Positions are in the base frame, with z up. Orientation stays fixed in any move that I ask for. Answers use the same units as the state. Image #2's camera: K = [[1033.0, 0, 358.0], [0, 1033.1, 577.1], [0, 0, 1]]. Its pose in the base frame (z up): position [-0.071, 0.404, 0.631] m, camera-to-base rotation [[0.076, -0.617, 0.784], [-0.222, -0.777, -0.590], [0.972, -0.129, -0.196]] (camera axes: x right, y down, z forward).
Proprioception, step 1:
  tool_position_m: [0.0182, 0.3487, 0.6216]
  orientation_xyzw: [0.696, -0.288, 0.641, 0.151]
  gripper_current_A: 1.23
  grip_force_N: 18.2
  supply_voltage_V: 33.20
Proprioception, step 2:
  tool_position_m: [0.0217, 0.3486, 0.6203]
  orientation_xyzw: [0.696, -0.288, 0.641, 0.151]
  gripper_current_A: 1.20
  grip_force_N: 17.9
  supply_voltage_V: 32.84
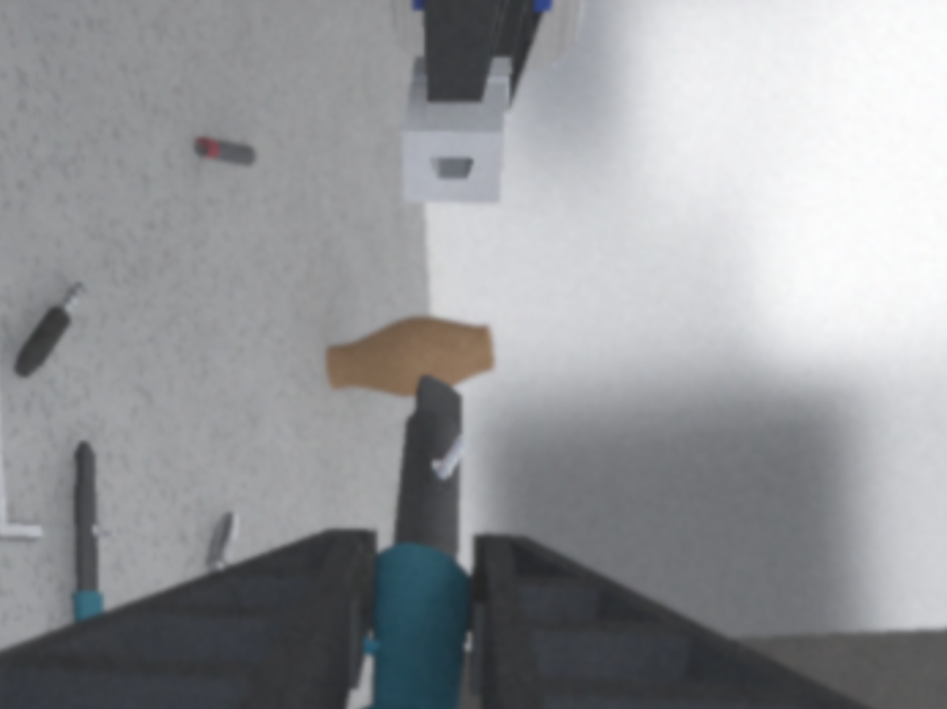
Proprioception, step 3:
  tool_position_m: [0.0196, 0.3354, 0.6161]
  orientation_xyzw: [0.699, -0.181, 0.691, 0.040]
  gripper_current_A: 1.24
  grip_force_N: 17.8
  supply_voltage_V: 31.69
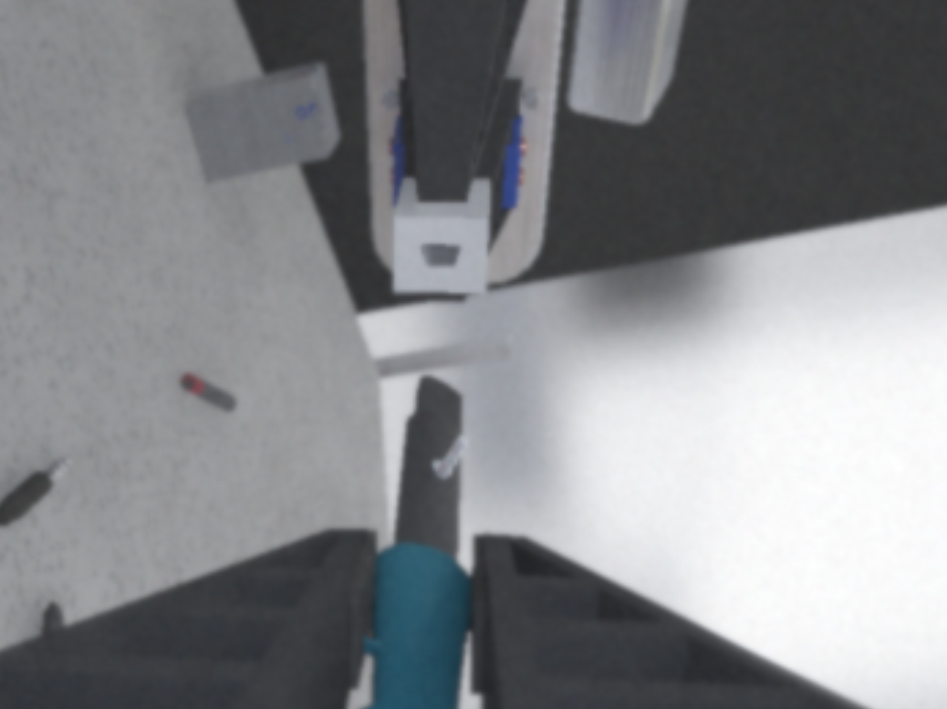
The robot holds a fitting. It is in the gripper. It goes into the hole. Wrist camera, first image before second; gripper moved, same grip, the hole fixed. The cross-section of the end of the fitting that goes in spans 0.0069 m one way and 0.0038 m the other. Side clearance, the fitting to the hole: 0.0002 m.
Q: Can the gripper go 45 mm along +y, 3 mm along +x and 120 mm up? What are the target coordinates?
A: [0.0226, 0.3804, 0.7361]
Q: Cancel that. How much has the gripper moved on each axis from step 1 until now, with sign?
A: [0.0014, -0.0133, -0.0055]
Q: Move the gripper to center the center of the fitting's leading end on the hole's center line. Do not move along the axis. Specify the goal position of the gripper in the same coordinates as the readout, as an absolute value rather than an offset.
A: [0.0197, 0.3349, 0.6140]
